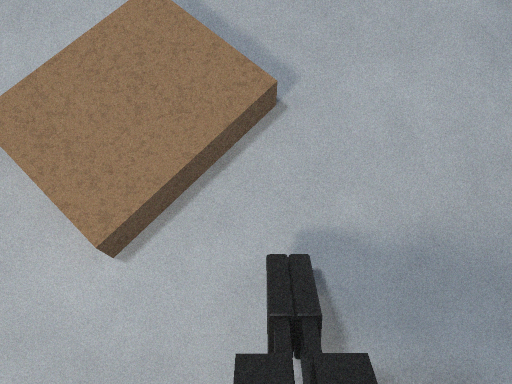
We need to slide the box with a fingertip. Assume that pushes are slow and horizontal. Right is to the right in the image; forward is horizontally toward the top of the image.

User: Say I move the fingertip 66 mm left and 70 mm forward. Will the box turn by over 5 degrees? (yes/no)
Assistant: no

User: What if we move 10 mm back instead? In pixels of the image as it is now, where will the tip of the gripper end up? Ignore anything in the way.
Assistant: (288, 299)
